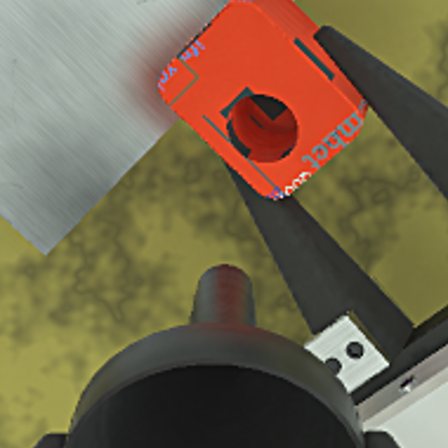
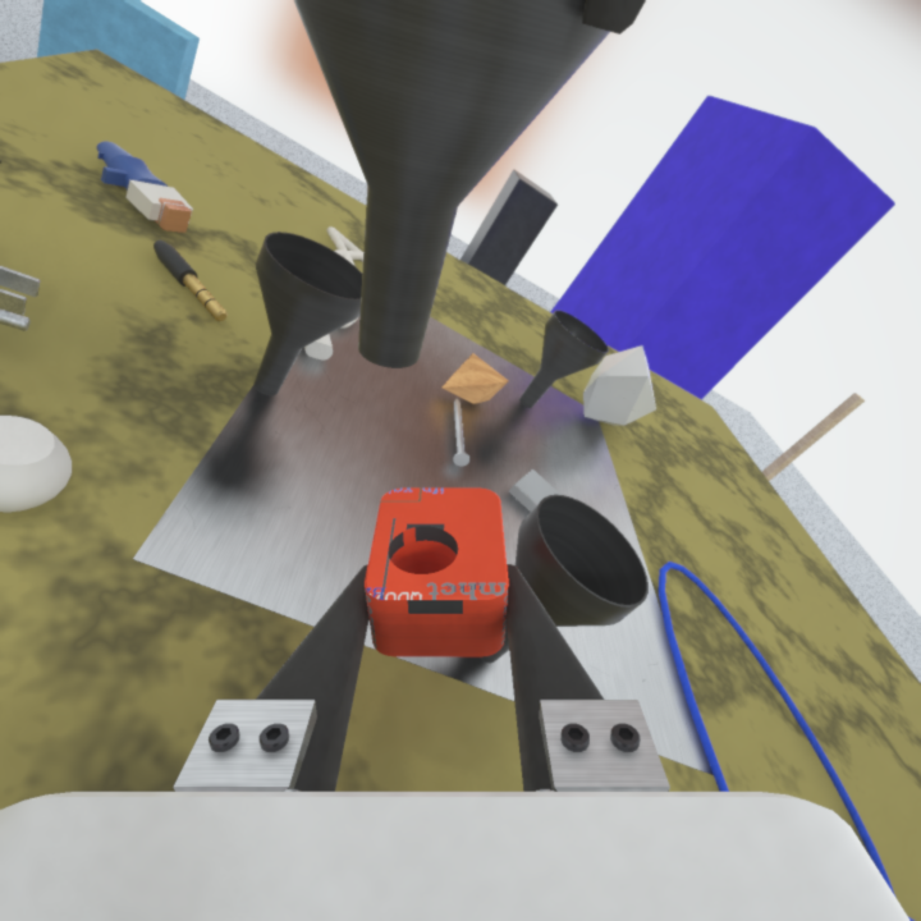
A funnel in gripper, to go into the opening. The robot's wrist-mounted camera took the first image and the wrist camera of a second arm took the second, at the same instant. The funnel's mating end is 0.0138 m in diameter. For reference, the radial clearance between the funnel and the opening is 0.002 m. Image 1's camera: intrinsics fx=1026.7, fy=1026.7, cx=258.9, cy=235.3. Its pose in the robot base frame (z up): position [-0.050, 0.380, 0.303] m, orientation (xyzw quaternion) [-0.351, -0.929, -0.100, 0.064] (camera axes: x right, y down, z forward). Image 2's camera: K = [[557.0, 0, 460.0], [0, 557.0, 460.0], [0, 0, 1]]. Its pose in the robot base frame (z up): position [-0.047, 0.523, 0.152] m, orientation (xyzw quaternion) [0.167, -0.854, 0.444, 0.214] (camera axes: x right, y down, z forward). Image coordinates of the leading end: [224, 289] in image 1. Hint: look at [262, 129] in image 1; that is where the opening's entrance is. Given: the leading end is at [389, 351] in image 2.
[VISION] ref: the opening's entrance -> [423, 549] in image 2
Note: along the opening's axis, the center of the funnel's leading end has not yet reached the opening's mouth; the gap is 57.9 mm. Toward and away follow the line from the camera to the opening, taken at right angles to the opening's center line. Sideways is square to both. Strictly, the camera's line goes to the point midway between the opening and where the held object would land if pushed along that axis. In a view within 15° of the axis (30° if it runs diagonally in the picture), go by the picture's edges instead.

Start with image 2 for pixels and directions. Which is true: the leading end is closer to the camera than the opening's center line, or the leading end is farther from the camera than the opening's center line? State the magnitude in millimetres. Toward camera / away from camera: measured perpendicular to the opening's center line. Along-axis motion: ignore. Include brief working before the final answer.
Image 2: leading end at [389, 351], opening at [423, 549]
Image 1: leading end at [224, 289], opening at [262, 129]
Let g be the gap along the axis, d the offset away from image 2's camera, and s the offset to the right in image 2
s ≈ -4.6 mm
In image 2 it looks 35.5 mm out along the axis: 0.74 g + 0.68 d + 0.01 s = 35.5
In image 1 it looks 9.6 mm across the axis (right is positive): -0.99 d + 0.16 s = 9.6
Solving: g = 57.6 mm, d = -10.4 mm
Answer: 10.4 mm closer
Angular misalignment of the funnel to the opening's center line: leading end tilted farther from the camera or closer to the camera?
Farther
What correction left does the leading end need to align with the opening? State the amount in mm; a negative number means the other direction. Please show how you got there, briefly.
Leading end at [389, 351], opening at [423, 549]
Gap along the axis ≈ 57.9 mm
Pushed straight in, it lands at [406, 580]
Its miss has a component of 18.9 px left
Scale that way ≈ 4.08 px/mm
Offset = 18.9 / 4.08 = 4.6 mm
Answer: -4.6
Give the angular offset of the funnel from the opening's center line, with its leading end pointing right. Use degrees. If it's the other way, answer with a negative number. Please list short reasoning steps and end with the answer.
Leading end at [389, 351]
30 mm back along its center line: [417, 173]
If it were straight, that would be at [375, 164]
The difference has a component of 41.3 px right
At about 6.76 px/mm, that's 41.3 / 6.76 = 6.1 mm
Its tail end leans asin(6.1 / 30) = 12° that way, so its leading end points left
Answer: -12
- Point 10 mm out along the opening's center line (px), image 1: [252, 145]
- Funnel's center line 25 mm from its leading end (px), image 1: [221, 354]
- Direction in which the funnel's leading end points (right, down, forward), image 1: [-0.01, -0.40, 0.91]
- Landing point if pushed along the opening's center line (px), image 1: [284, 169]
